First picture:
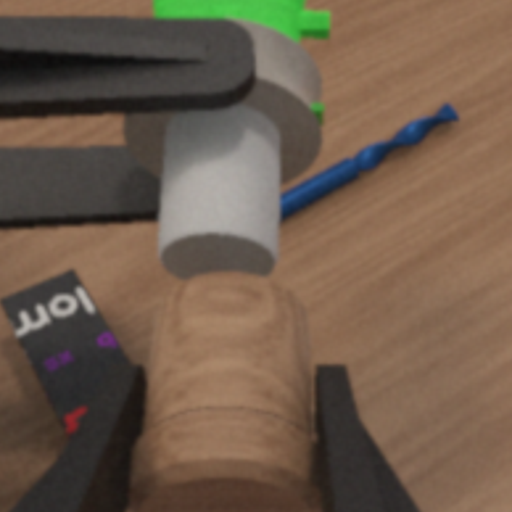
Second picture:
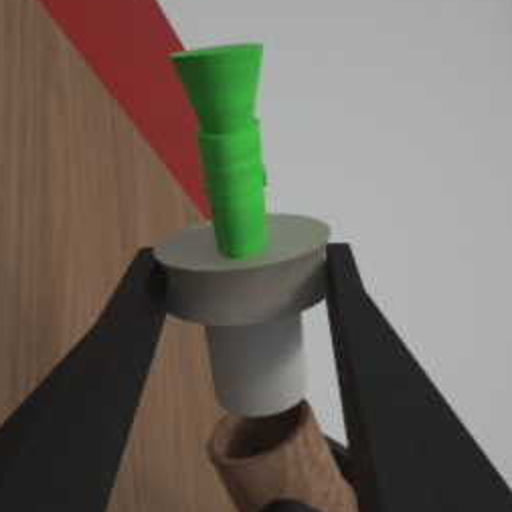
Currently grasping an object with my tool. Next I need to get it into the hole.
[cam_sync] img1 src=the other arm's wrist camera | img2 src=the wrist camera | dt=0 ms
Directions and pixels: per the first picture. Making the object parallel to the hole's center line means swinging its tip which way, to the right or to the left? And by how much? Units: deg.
0°
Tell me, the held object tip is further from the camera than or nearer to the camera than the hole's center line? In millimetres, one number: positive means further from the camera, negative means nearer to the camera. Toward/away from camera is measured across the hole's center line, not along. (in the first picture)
-5
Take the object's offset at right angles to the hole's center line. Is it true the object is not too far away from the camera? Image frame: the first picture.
Yes
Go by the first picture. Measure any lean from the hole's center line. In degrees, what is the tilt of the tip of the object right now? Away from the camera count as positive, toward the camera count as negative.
+15°
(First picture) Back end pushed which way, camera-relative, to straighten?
Away from the camera.
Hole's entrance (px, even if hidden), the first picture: [232, 323]
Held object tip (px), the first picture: [218, 262]
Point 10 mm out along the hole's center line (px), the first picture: [233, 281]
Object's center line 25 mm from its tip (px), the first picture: [223, 144]
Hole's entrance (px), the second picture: [258, 426]
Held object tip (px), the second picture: [262, 392]
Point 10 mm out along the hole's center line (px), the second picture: [242, 393]
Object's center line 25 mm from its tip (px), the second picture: [249, 292]
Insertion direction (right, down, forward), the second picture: [0.35, 0.86, 0.37]
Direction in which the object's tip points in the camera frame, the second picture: [0.10, 0.92, 0.37]
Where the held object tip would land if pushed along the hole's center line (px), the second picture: [277, 425]
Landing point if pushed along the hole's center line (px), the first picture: [216, 304]
